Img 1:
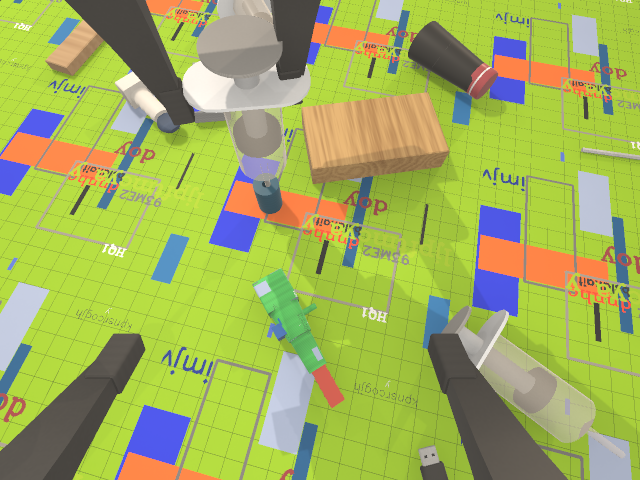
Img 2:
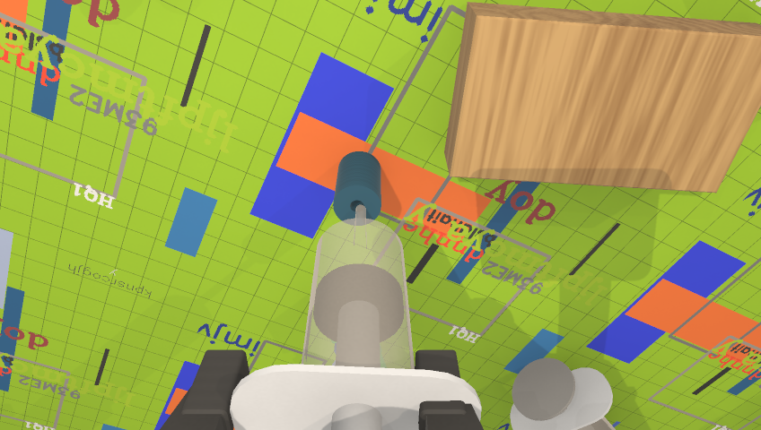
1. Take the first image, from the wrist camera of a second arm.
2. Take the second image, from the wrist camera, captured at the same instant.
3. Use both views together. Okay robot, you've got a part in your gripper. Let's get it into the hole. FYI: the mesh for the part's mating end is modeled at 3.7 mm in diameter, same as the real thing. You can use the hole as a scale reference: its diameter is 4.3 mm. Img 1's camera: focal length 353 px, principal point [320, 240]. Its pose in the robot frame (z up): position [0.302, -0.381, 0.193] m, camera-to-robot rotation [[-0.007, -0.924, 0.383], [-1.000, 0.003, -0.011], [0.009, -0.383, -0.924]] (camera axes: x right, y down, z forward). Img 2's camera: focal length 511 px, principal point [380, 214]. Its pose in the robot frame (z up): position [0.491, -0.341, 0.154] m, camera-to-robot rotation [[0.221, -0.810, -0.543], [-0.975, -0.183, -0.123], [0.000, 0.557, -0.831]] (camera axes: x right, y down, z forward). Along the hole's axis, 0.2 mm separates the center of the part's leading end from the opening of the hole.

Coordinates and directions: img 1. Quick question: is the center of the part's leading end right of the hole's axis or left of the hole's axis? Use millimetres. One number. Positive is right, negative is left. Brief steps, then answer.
Tip at [267, 184], hole at [265, 184]
Gap along the axis ≈ 0.2 mm
Pushed straight in, it lands at [267, 184]
Its miss has a component of 1.9 px right
Scale that way ≈ 1.8 px/mm
Offset = 1.9 / 1.8 = 1.1 mm
So: 1.1

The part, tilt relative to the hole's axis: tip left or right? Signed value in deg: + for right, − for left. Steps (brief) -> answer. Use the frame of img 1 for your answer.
Tip at [267, 184]
50 mm back along its center line: [255, 122]
If it were straight, that would be at [252, 123]
The difference has a component of 2.6 px right
At about 2.35 px/mm, that's 2.6 / 2.35 = 1.1 mm
Its tail end leans asin(1.1 / 50) = 1° that way, so its tip points left
So: -1

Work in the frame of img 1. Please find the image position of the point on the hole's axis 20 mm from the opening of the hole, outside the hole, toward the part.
[260, 163]

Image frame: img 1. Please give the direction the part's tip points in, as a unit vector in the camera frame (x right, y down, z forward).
[-0.03, 0.39, 0.92]

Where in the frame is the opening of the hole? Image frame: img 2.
[357, 206]

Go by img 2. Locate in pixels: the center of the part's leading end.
[360, 208]

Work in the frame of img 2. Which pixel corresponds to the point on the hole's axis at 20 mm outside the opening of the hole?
[354, 245]

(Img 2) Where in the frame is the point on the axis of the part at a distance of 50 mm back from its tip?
[358, 329]

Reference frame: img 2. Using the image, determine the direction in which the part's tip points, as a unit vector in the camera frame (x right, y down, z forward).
[-0.02, -0.56, 0.83]

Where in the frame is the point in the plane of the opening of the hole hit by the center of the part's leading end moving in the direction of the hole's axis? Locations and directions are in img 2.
[360, 208]
